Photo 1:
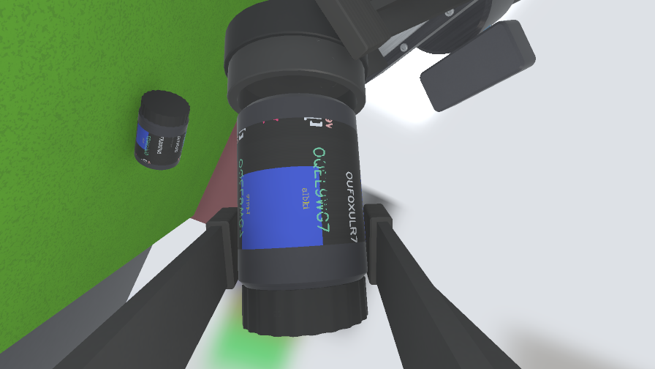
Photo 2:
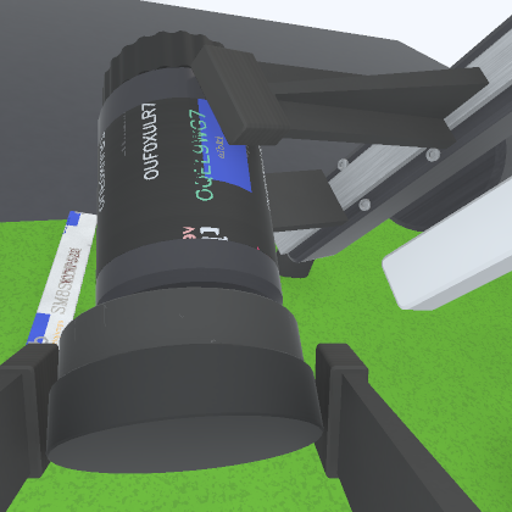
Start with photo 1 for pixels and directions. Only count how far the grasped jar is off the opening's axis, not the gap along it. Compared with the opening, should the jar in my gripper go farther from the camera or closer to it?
It should go farther from the camera.
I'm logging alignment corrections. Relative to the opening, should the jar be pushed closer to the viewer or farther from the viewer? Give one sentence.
It should be pushed farther from the viewer.
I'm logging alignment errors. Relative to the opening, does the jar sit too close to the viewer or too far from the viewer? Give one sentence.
It sits too close to the viewer.
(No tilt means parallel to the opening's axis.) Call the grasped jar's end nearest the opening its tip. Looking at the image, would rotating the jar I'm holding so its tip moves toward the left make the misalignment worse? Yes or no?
Yes
